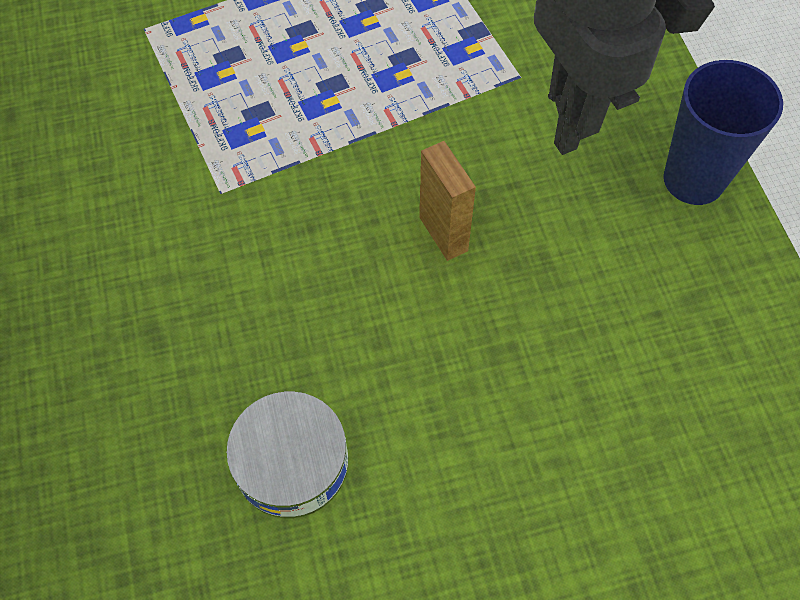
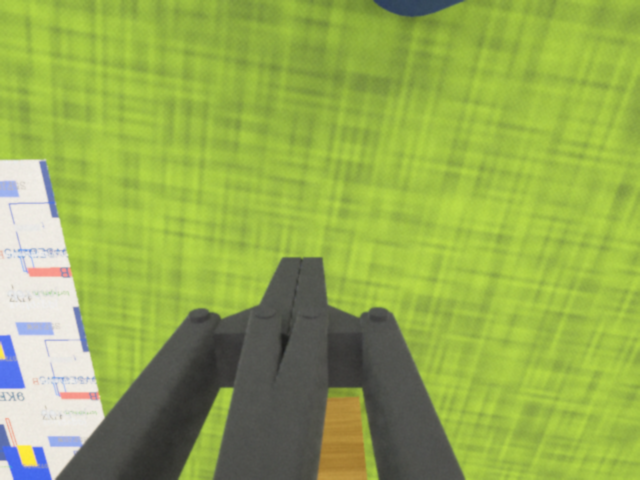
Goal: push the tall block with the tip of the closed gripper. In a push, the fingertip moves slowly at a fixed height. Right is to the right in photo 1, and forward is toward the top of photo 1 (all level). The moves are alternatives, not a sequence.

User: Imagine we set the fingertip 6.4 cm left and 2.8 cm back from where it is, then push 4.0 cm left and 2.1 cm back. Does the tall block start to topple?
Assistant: Yes

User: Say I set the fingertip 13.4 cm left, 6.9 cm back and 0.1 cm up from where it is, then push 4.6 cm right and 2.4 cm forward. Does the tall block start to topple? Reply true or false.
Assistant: true

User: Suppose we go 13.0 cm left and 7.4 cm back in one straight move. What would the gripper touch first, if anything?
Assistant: The tall block

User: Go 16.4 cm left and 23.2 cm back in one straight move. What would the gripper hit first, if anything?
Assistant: Nothing
